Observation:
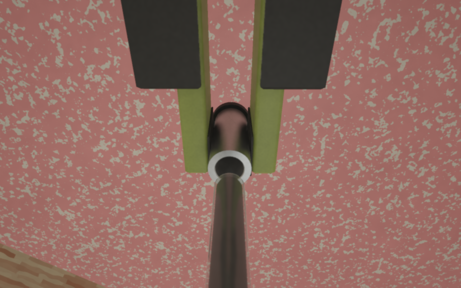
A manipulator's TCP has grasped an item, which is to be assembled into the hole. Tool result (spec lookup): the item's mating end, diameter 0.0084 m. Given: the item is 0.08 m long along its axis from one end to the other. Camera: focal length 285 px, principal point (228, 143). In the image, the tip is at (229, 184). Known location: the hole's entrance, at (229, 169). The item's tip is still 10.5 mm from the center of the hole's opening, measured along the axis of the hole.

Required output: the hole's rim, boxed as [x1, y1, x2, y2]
[215, 157, 243, 181]
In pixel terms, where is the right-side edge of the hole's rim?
(243, 169)
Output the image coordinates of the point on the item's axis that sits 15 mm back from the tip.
(228, 223)
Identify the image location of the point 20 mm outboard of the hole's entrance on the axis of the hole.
(228, 212)
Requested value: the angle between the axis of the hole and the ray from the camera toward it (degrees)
32.7
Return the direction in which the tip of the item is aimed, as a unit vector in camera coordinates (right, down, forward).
[0.01, -0.47, 0.88]
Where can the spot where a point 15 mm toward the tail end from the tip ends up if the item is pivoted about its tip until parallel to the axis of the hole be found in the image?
(228, 222)
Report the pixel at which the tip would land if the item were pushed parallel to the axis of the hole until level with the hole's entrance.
(229, 164)
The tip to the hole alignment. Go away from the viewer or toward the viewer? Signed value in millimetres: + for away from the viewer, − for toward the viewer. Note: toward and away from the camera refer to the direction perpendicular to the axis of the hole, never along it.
1.9
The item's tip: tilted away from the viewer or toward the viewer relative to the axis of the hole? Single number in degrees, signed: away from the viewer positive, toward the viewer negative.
-0.6
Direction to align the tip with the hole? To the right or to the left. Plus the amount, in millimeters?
0.1 mm left
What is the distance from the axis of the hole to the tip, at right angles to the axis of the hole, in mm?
1.9
